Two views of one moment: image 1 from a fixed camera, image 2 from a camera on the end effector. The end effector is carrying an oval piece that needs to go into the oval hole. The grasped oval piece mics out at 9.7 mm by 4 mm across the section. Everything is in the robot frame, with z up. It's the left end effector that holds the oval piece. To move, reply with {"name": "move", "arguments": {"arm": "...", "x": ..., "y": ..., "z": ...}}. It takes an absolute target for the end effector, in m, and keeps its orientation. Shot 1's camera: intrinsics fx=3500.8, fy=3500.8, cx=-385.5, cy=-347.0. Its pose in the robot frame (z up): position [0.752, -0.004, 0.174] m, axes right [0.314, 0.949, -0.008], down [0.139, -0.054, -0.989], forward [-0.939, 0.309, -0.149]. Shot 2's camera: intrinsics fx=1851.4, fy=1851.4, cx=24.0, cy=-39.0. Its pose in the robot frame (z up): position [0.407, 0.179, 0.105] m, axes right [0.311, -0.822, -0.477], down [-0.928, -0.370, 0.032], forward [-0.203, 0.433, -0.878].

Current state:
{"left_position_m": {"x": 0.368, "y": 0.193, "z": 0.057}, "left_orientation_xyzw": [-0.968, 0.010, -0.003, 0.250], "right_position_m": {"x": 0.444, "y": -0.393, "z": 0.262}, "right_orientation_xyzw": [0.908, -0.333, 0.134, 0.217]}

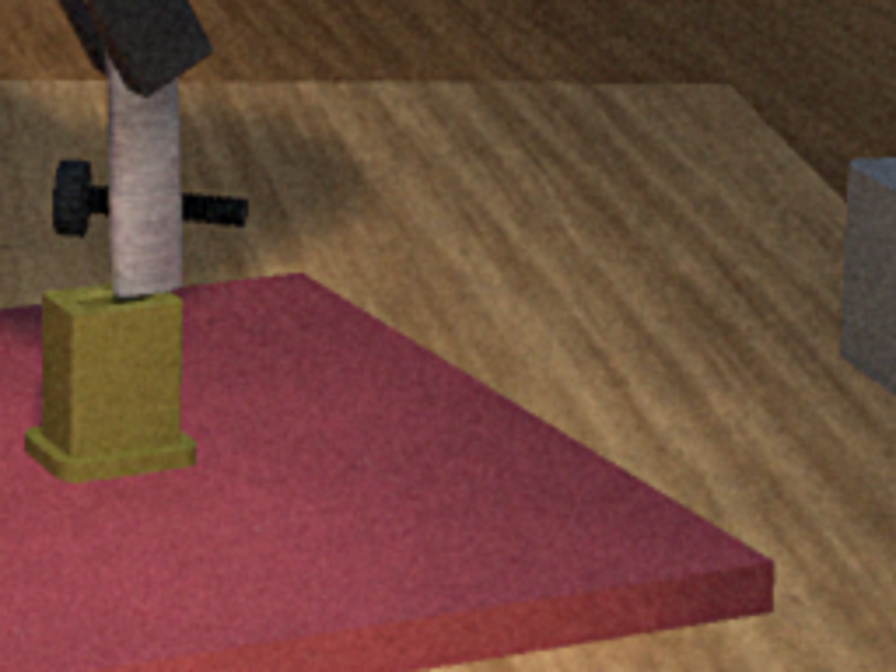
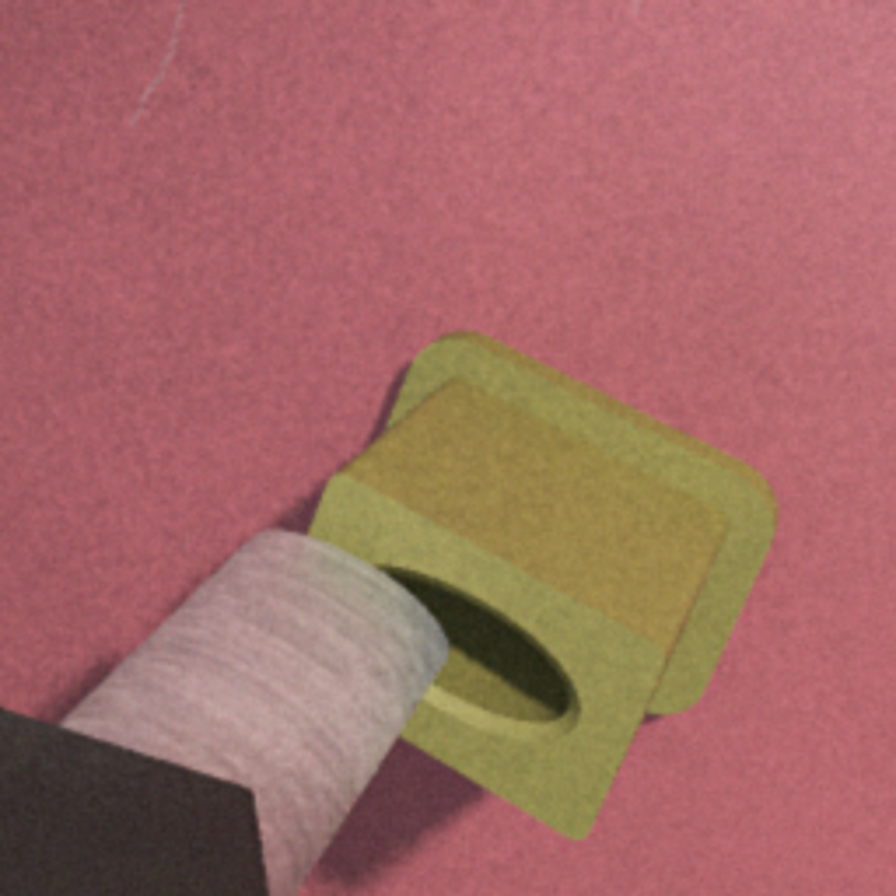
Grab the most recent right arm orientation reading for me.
[0.908, -0.333, 0.134, 0.217]
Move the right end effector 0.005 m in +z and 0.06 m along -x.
{"name": "move", "arguments": {"arm": "right", "x": 0.384, "y": -0.393, "z": 0.267}}
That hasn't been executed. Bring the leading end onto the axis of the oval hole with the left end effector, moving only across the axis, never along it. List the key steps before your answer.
Now at {"x": 0.368, "y": 0.193, "z": 0.057}
Move by {"x": 0.000, "y": -0.005, "z": 0.000}
x: 0.368 + 0.000 = 0.368
y: 0.193 - 0.005 = 0.188
z: 0.057 + 0.000 = 0.057
=> {"name": "move", "arguments": {"arm": "left", "x": 0.368, "y": 0.188, "z": 0.057}}
